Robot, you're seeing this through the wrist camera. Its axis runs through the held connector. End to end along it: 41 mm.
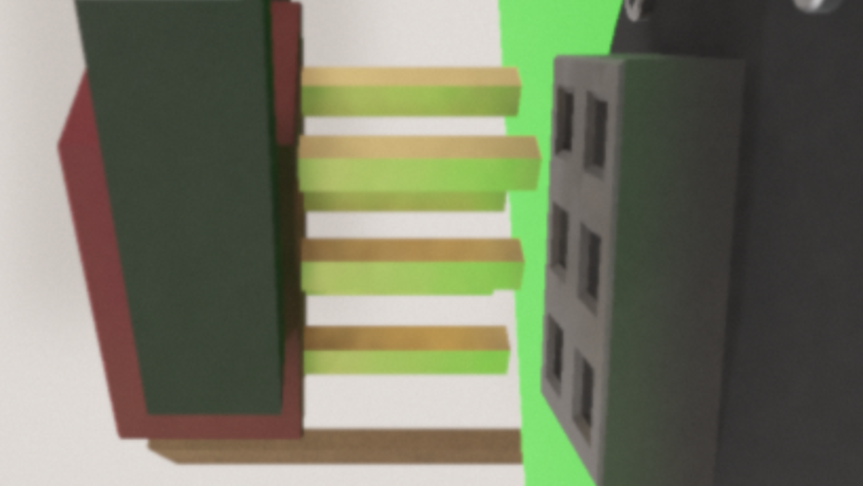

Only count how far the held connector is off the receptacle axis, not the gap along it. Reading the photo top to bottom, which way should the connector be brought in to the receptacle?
Toward the bottom
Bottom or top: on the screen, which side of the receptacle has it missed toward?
top
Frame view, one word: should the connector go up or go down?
down
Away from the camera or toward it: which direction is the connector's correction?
Toward the camera.
